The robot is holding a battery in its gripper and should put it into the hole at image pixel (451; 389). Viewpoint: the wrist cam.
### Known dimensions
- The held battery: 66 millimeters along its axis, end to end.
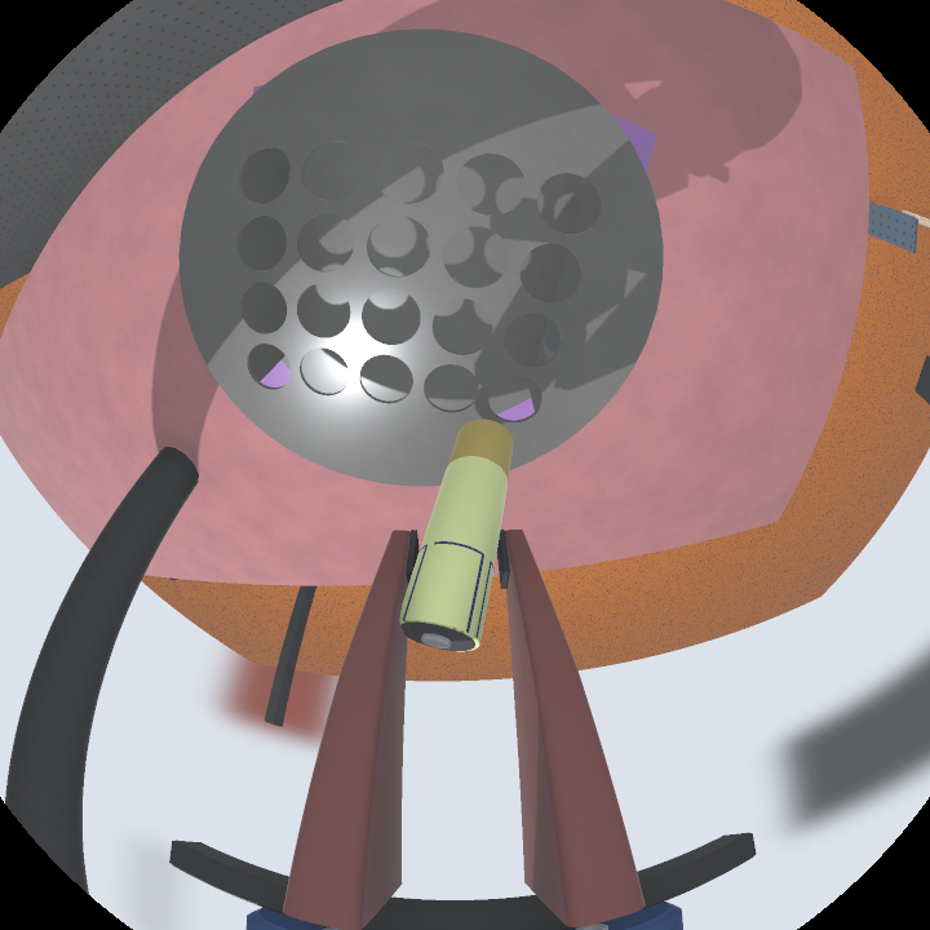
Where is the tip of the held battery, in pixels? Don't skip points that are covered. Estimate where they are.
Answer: [485, 441]
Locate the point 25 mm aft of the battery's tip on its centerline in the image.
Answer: [471, 499]
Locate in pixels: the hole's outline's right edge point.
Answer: [478, 390]
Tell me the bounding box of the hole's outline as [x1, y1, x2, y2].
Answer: [423, 364, 478, 412]
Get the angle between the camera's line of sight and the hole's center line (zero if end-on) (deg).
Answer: 29
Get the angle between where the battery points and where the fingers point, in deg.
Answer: 15
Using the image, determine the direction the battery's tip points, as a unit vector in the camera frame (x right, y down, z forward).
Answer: [0.19, -0.68, 0.71]
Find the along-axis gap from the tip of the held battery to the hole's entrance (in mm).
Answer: 14.9
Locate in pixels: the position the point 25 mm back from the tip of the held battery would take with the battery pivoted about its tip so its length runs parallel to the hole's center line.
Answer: [487, 497]
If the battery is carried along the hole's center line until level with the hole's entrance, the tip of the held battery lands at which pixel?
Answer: [484, 416]
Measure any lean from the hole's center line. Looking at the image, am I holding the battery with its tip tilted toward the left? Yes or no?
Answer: No
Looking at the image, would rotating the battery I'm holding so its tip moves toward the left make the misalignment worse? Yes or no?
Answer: No
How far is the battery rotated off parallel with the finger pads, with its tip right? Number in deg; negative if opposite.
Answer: 12
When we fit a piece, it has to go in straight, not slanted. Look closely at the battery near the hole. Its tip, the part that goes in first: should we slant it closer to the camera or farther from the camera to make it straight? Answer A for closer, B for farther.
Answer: B
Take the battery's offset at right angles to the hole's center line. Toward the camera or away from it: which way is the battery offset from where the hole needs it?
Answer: Away
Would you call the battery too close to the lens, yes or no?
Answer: No
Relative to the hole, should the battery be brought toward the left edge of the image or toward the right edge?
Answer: It should be brought toward the left edge.
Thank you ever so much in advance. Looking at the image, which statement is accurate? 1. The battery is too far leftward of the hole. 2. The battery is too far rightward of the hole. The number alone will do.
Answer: 2
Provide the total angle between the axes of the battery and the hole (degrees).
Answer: 10
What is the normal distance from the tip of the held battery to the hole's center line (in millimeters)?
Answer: 15.8
